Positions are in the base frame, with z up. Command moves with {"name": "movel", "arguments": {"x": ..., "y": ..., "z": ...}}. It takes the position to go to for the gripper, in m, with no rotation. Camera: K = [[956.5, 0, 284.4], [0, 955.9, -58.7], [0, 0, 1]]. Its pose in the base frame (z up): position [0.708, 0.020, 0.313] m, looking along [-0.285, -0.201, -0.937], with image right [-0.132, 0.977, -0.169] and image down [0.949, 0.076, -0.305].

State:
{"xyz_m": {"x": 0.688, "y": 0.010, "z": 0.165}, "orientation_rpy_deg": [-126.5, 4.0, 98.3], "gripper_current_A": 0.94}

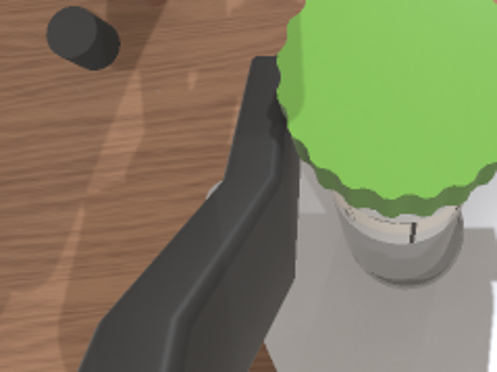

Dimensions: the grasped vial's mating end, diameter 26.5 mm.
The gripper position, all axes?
{"x": 0.688, "y": 0.010, "z": 0.165}
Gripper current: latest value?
0.94 A
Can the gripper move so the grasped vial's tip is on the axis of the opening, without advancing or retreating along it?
{"name": "movel", "arguments": {"x": 0.688, "y": 0.011, "z": 0.165}}
